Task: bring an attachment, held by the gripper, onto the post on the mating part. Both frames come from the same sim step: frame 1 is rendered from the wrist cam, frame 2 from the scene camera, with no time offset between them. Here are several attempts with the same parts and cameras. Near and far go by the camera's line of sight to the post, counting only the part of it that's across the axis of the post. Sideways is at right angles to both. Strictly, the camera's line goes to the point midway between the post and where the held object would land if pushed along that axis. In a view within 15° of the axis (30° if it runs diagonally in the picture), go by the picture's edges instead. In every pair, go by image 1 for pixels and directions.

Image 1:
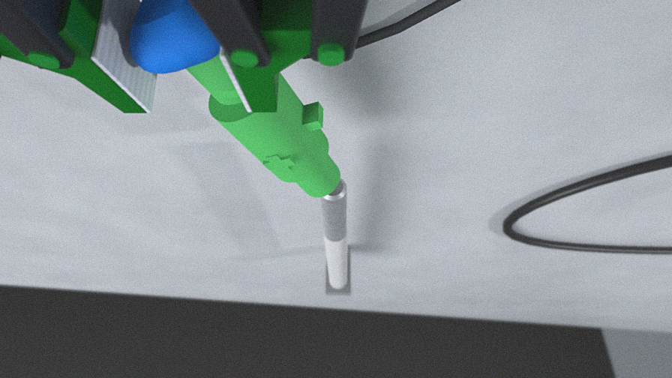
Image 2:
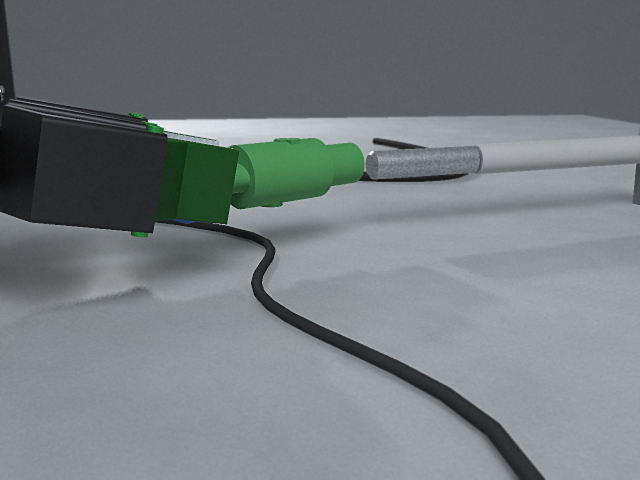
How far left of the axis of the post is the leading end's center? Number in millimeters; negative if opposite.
4
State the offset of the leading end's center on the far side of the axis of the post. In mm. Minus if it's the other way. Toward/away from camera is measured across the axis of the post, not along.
-2

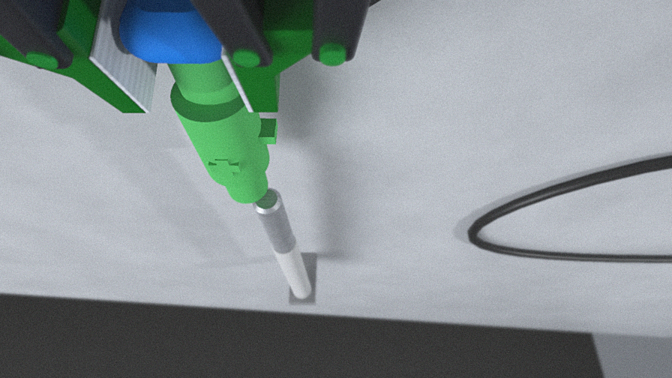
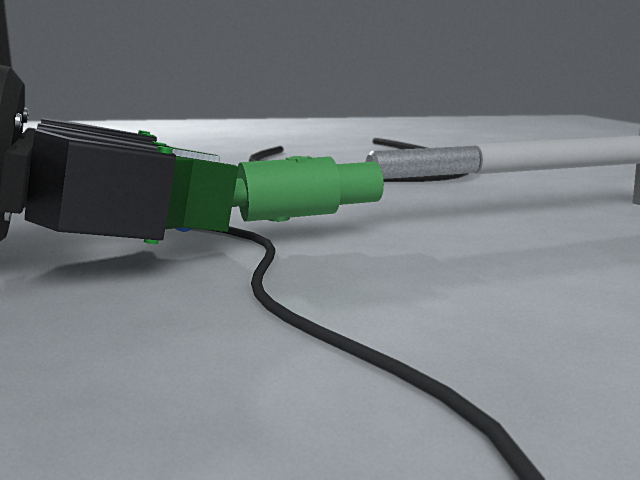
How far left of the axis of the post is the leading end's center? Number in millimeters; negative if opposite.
4
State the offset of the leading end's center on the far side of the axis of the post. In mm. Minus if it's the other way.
8

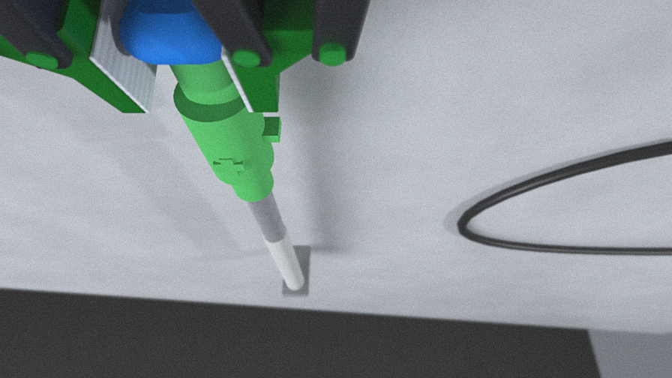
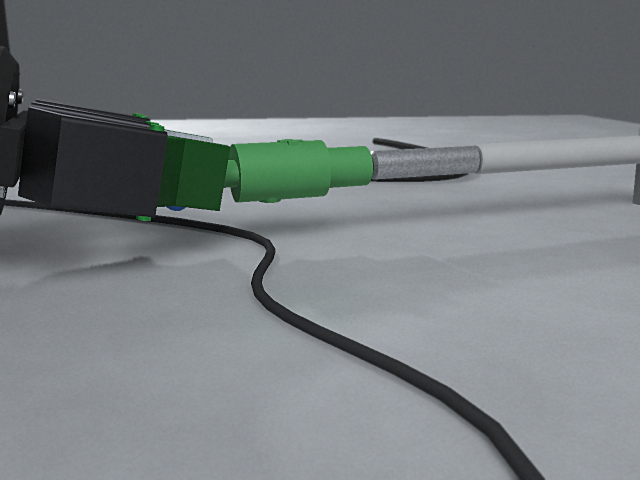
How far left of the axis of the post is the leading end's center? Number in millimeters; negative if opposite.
0
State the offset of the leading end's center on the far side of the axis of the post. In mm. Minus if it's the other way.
0

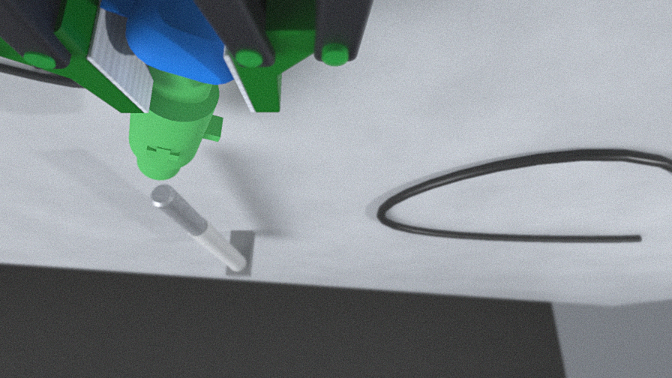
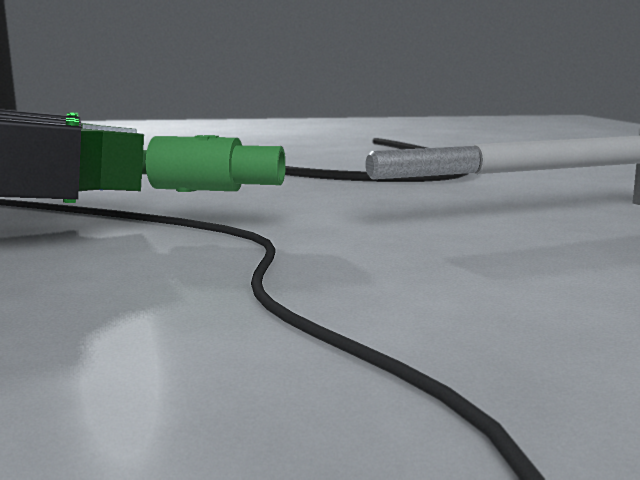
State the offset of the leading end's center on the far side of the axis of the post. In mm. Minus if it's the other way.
-10

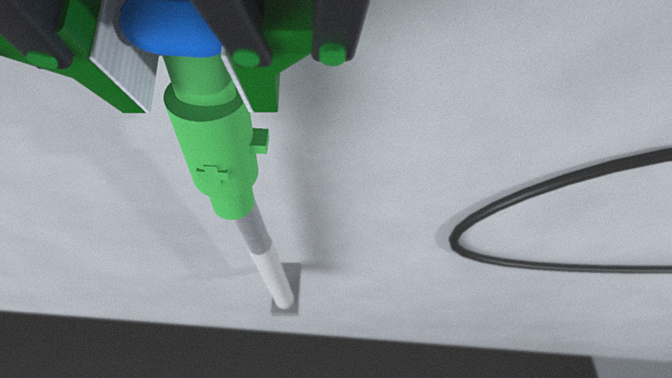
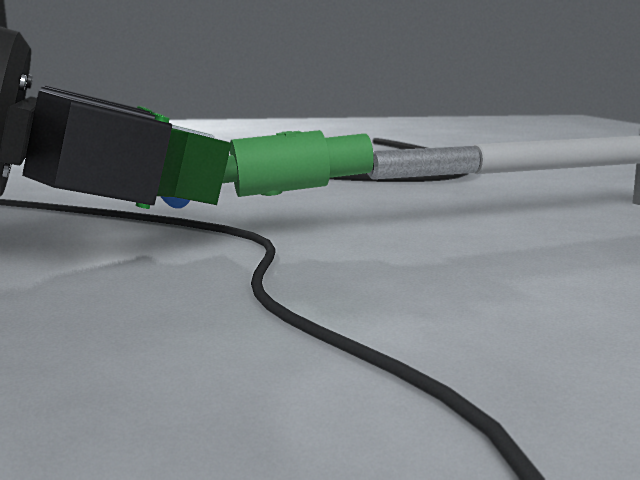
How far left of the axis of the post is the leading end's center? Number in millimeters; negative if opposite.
3
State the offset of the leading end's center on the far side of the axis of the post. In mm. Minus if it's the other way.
-4

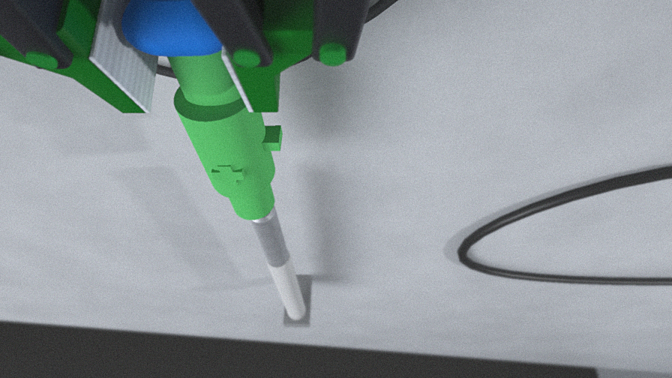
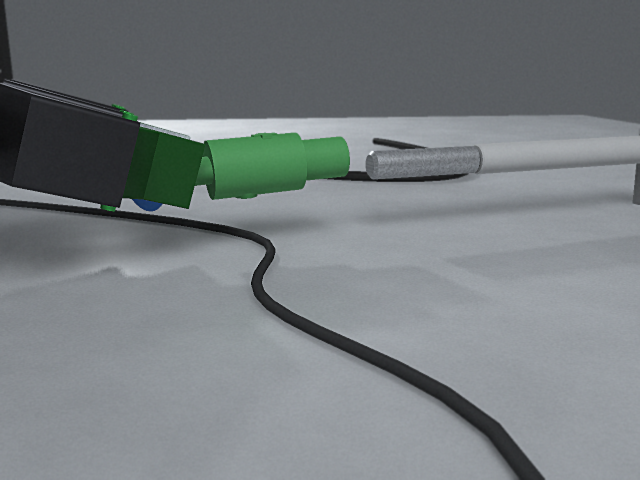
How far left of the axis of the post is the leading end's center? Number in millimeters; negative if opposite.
2
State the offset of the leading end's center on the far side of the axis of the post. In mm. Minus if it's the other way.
-4
